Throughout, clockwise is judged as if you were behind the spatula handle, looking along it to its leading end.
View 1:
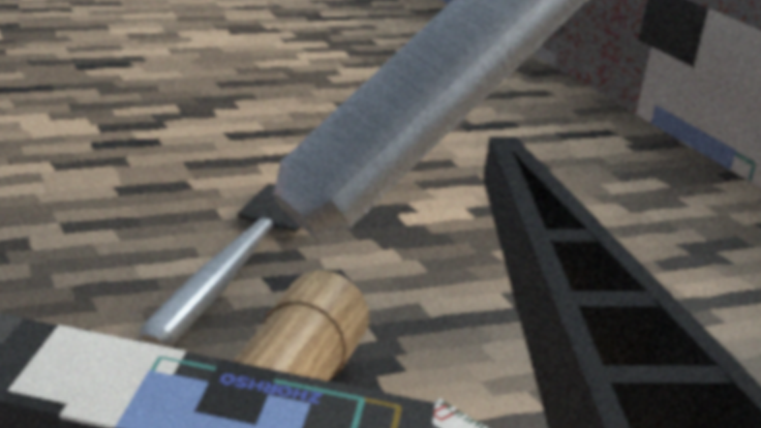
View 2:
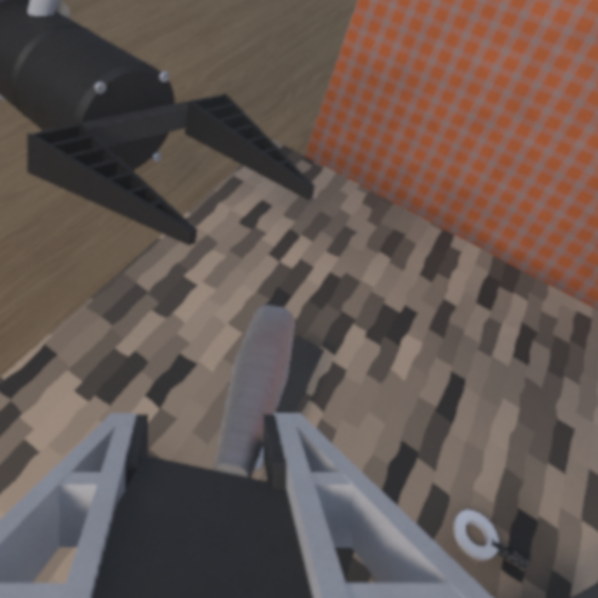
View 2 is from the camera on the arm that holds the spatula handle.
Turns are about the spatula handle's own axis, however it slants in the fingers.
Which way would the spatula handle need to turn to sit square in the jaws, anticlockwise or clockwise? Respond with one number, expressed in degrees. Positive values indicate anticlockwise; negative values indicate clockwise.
7
